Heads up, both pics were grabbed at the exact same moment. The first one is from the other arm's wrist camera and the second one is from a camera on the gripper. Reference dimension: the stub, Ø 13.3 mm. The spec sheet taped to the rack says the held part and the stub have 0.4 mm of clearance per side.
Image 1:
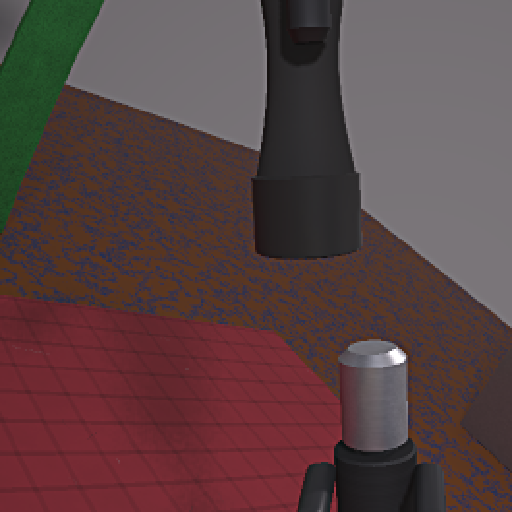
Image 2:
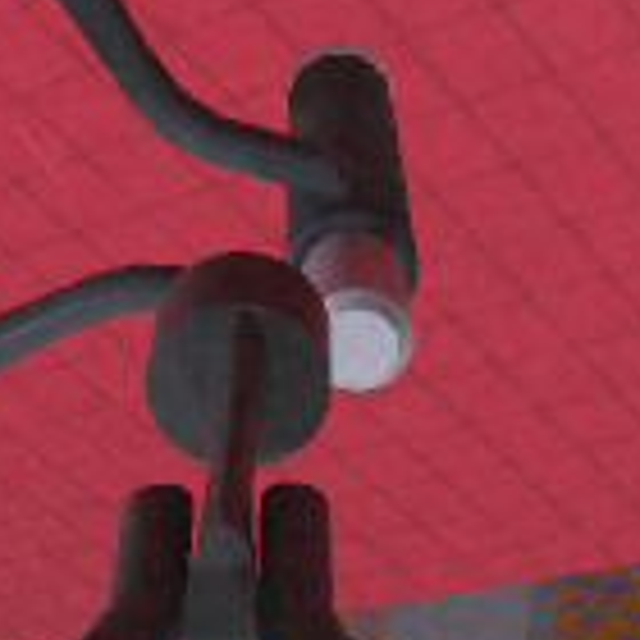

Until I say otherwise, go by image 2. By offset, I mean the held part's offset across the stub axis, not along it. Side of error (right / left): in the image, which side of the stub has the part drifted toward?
Left
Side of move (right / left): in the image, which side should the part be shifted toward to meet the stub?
Right
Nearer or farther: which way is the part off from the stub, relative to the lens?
Nearer
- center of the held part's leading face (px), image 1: [308, 249]
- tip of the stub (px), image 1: [372, 347]
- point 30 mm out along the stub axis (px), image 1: [367, 191]
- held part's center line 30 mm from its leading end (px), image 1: [303, 68]
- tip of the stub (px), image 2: [358, 347]
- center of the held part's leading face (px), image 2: [242, 330]
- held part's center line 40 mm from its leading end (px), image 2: [225, 545]
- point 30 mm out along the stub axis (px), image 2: [368, 480]
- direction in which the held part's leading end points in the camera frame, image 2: [0.02, -0.38, 0.92]
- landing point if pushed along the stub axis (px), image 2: [247, 244]
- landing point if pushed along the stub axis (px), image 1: [315, 374]
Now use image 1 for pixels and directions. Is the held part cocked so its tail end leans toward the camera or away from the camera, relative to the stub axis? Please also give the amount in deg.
toward, 1 deg
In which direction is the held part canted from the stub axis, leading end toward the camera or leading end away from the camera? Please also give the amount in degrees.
away, 1 deg
